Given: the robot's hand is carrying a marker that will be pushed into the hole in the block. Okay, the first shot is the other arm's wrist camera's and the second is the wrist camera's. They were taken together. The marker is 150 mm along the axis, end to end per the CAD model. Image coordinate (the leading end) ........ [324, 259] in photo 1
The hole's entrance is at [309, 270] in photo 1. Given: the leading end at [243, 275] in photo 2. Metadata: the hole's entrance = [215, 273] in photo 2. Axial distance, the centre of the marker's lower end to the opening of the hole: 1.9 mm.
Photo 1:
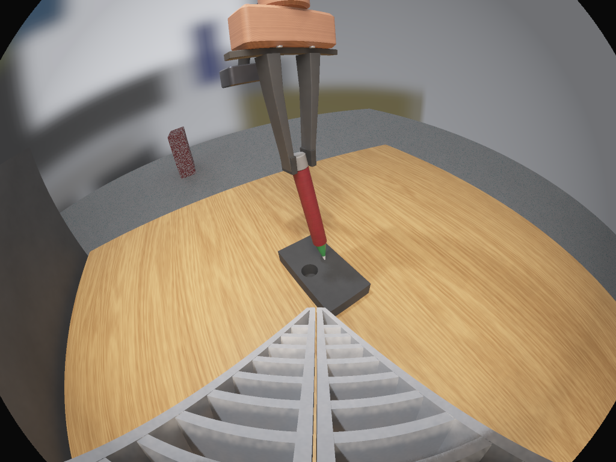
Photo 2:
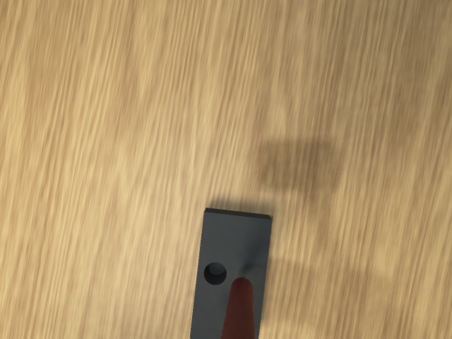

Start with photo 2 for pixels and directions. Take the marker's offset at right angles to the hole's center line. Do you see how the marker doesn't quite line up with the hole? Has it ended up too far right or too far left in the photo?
It's ended up too far right.
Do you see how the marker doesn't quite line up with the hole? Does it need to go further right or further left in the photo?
It needs to go further left.
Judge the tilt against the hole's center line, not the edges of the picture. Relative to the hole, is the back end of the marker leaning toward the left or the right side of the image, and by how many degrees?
Toward the left side, 5 degrees
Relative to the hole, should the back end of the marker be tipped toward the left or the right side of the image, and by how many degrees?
Toward the right side, 5 degrees
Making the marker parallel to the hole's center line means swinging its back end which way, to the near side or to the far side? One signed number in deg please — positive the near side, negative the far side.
-8
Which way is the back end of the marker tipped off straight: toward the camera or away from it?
The back end is tipped toward the camera.
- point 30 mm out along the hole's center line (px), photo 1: [307, 255]
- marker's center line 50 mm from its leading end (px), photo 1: [317, 231]
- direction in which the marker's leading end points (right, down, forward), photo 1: [0.23, 0.78, 0.59]
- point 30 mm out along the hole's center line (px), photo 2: [213, 290]
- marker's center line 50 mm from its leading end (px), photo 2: [241, 298]
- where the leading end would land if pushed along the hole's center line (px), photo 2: [242, 274]
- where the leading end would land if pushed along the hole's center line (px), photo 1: [324, 260]
